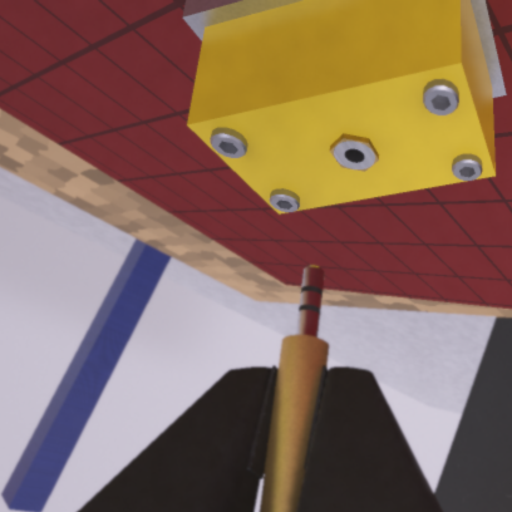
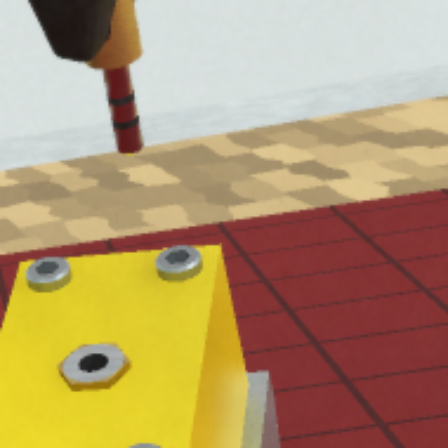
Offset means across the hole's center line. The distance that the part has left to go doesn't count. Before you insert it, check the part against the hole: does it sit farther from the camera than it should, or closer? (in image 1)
Closer
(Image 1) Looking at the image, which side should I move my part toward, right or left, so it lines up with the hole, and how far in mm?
Right, 5.9 mm
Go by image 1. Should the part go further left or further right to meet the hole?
right
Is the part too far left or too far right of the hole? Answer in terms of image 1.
left
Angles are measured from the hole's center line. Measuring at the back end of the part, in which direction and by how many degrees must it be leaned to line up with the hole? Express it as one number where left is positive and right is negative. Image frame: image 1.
-2°
